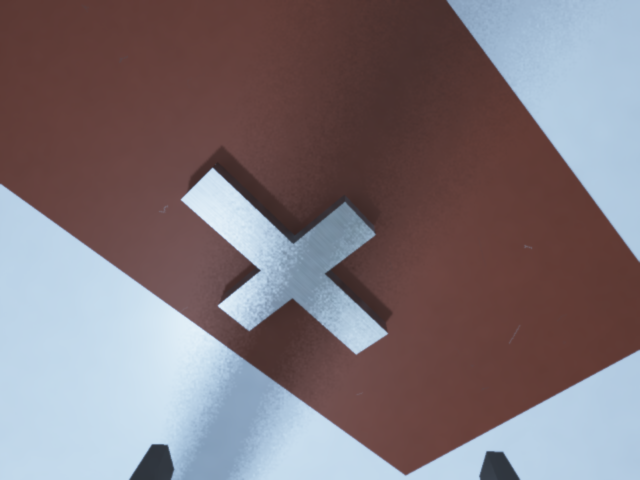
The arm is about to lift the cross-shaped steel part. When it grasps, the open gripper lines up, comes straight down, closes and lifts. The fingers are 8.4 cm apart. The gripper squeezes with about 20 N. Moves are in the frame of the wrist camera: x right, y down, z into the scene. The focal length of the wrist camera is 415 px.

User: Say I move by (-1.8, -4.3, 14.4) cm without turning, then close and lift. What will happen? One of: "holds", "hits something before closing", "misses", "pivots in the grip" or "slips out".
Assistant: holds
